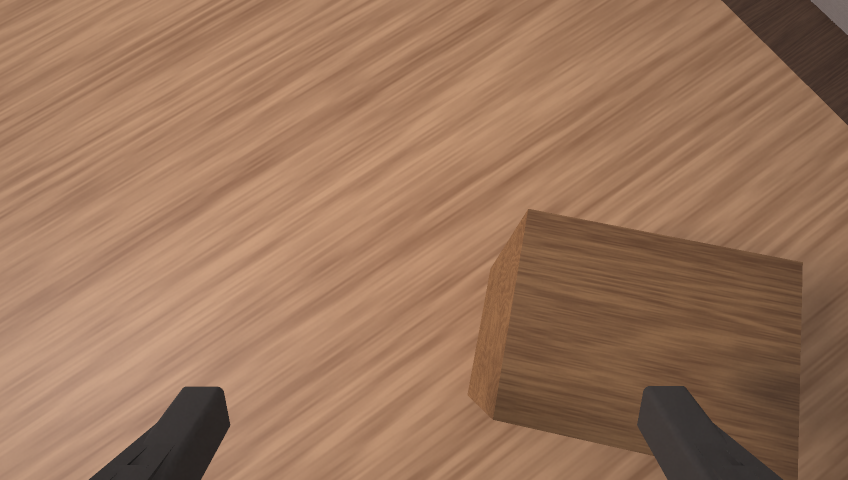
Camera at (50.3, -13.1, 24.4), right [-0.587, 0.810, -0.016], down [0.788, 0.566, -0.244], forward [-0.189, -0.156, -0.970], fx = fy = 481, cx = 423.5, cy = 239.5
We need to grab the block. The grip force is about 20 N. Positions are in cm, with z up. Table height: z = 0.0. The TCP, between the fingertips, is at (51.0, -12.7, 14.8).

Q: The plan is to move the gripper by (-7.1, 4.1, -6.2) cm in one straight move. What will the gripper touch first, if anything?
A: The block

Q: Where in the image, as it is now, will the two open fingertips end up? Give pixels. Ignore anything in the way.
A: (541, 282) and (779, 281)

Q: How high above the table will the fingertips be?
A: 8.5 cm

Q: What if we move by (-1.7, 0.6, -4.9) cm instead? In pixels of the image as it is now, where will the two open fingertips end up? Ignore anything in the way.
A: (350, 353) and (617, 353)

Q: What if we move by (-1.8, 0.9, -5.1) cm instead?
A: (360, 357) and (624, 356)

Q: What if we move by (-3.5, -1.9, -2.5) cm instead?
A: (301, 238) and (600, 236)
